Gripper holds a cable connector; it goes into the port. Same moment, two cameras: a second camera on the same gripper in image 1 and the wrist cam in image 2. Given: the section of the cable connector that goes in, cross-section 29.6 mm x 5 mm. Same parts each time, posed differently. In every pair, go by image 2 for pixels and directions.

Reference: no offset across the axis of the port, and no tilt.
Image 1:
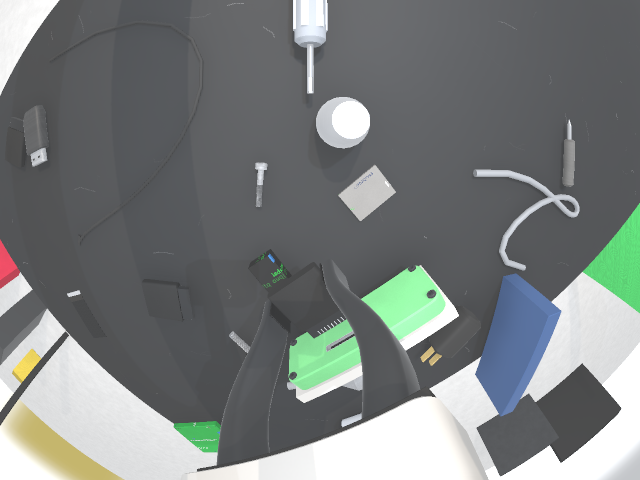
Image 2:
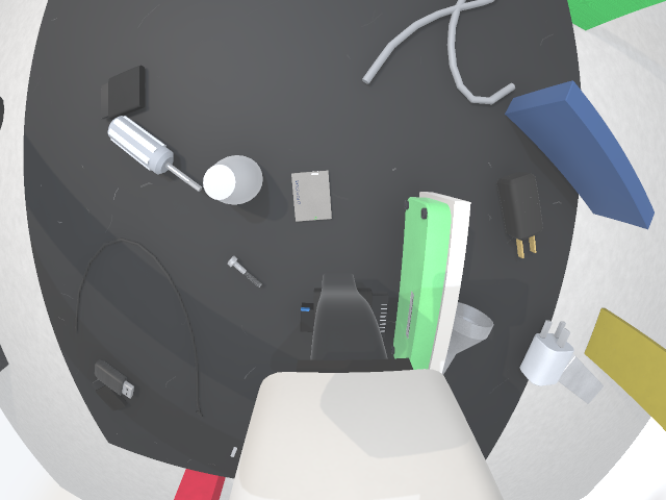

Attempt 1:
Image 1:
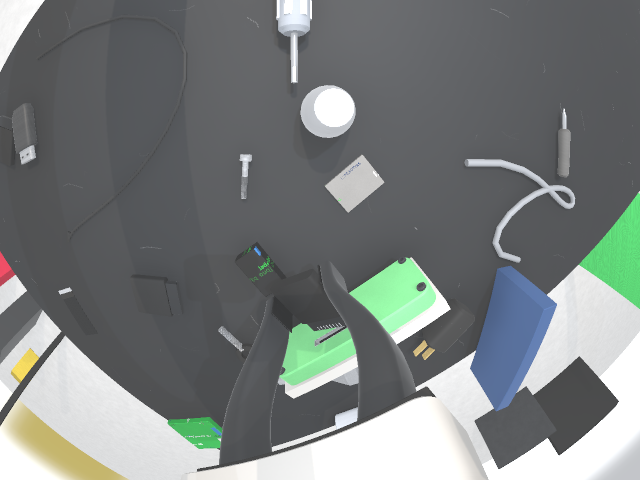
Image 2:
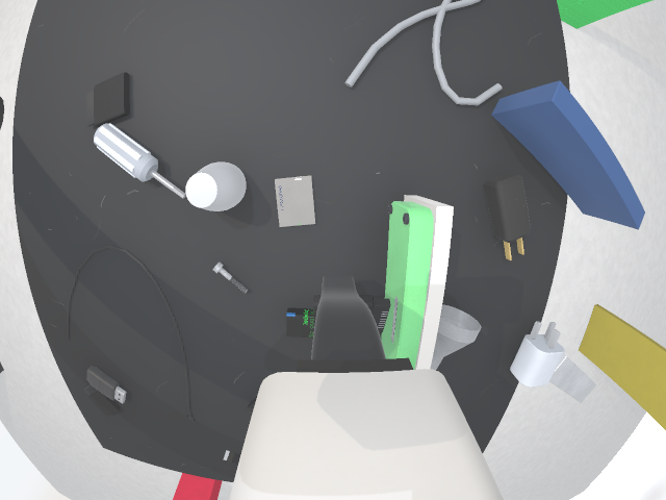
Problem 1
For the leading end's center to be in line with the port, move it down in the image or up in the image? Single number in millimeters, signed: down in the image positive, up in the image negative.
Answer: 3

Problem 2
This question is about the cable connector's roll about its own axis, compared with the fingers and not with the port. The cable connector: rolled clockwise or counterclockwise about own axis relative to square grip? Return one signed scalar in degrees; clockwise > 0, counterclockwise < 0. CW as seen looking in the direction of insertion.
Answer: 28

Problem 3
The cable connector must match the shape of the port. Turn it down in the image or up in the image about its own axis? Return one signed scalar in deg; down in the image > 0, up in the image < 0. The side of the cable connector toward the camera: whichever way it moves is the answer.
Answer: -28

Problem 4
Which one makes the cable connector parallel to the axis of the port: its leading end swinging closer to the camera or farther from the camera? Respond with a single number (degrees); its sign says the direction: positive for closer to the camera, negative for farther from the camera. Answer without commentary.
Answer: -1

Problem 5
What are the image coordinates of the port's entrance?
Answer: x=394, y=320

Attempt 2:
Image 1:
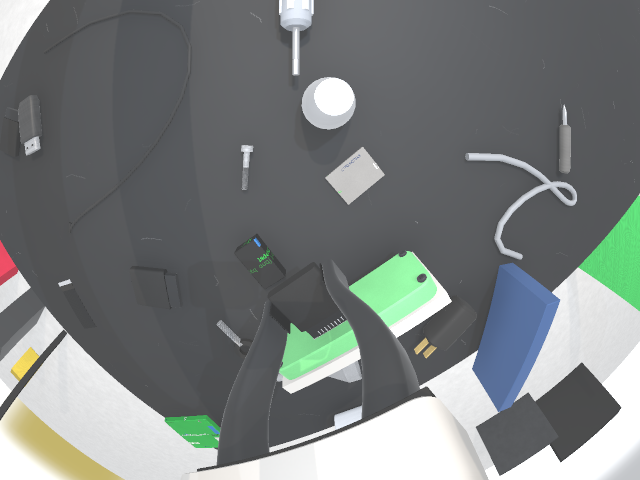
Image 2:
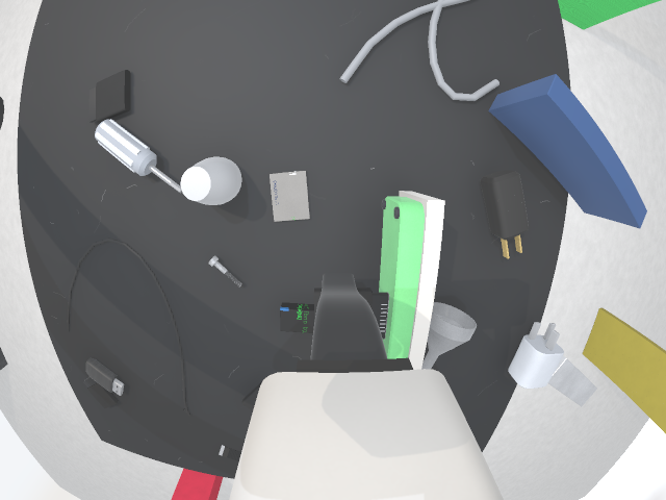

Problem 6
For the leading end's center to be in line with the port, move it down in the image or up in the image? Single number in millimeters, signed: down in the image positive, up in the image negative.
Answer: 0

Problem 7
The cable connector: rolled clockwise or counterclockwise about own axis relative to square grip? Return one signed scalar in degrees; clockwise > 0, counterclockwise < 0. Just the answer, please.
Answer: -1

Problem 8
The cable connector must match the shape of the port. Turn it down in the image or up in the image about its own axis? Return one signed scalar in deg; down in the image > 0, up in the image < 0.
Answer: 1

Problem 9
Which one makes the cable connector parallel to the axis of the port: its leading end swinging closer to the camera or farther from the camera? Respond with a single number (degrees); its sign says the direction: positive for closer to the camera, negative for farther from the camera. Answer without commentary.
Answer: 0

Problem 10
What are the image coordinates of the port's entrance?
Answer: x=386, y=316

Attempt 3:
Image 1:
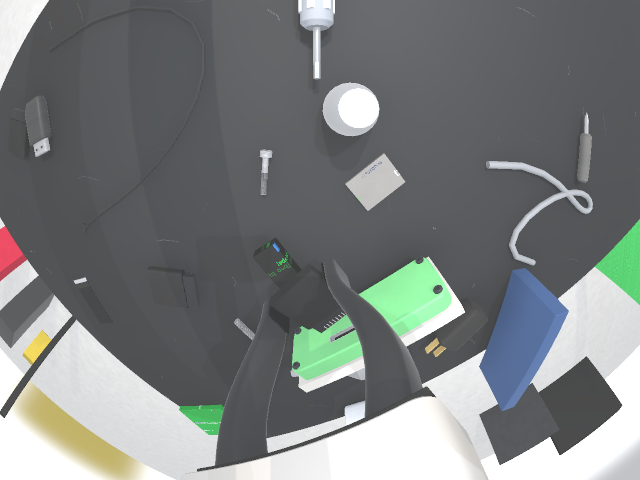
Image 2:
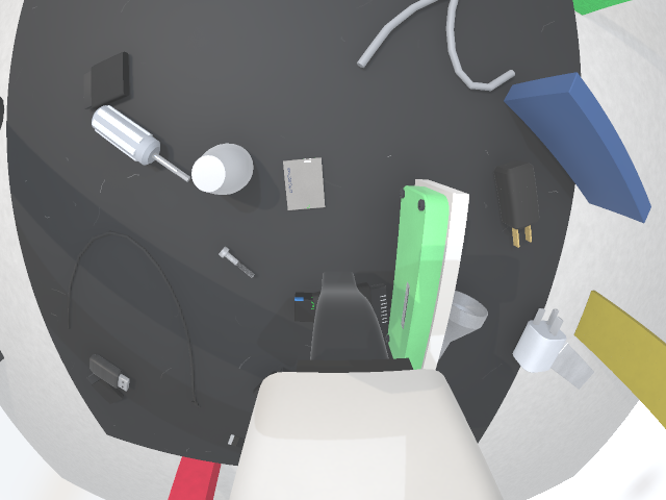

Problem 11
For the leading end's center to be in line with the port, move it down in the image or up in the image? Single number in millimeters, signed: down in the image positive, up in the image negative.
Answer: 0

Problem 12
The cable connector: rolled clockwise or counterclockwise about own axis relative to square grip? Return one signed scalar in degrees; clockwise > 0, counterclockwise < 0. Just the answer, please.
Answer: 0

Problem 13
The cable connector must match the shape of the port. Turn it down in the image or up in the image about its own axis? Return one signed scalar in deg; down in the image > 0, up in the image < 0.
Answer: 4

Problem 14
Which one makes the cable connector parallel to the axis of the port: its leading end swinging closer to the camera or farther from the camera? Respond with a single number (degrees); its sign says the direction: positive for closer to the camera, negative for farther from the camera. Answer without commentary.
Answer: 3

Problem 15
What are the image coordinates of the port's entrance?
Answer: x=405, y=306

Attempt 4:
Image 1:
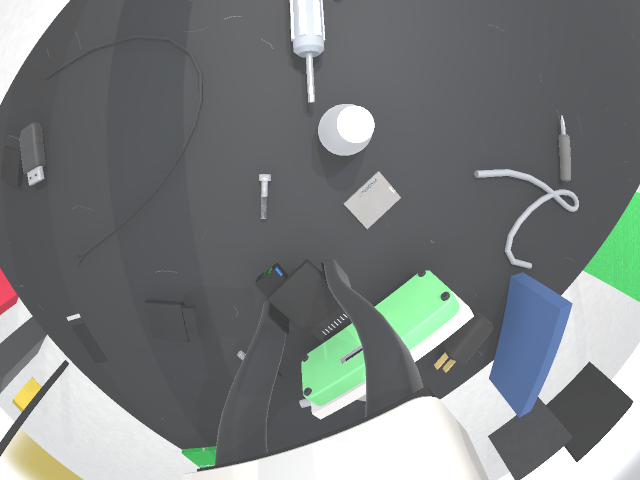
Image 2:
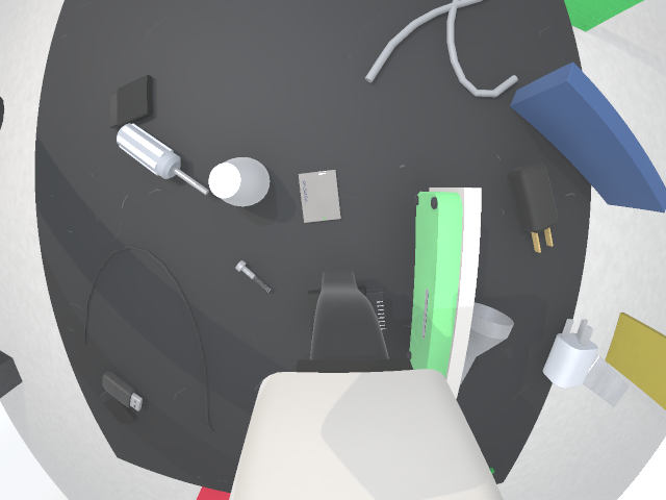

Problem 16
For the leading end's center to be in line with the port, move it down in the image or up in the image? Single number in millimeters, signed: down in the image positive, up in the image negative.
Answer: 2

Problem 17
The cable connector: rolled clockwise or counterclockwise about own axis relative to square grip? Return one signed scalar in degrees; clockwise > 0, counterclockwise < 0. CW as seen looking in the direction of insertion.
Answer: 1

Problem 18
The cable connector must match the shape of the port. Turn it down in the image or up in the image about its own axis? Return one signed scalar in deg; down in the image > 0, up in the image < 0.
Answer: -4

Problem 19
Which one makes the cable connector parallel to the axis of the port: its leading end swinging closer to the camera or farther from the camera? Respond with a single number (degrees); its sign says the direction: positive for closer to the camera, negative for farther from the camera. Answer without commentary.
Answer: -9

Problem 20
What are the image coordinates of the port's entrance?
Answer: x=425, y=314

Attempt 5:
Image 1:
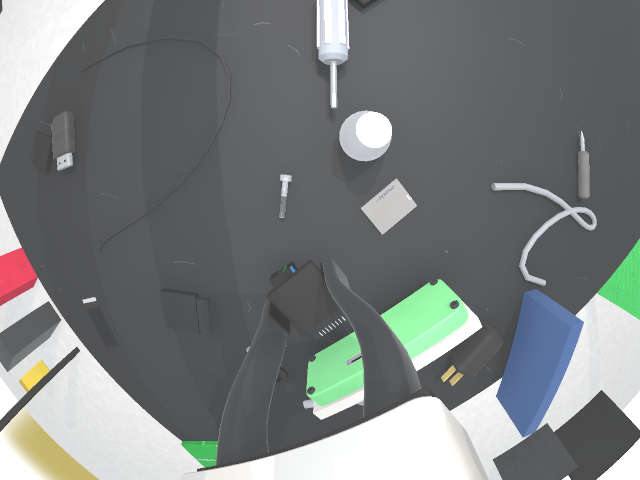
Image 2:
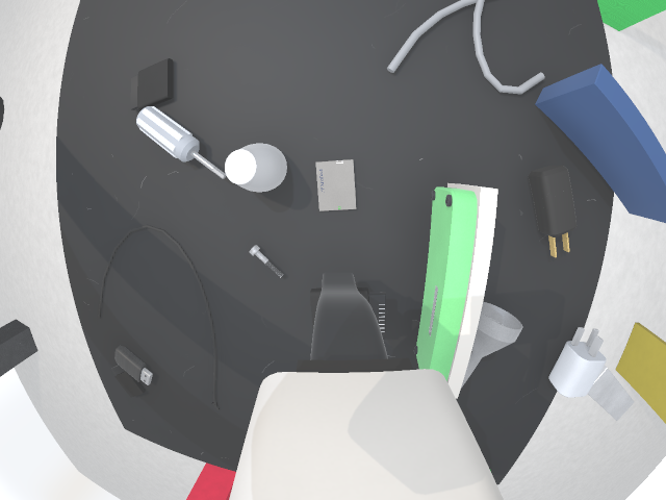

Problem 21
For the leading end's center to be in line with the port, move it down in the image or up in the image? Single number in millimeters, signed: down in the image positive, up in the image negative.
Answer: -3

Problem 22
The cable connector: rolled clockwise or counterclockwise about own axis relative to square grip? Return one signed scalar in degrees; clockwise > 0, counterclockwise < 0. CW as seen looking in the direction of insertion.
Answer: 0

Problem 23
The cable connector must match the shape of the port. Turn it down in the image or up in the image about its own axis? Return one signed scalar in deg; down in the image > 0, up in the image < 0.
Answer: -1

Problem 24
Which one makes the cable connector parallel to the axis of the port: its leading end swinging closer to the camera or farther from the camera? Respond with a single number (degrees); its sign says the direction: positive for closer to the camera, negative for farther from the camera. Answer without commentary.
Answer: -2

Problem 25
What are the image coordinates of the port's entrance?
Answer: x=433, y=311
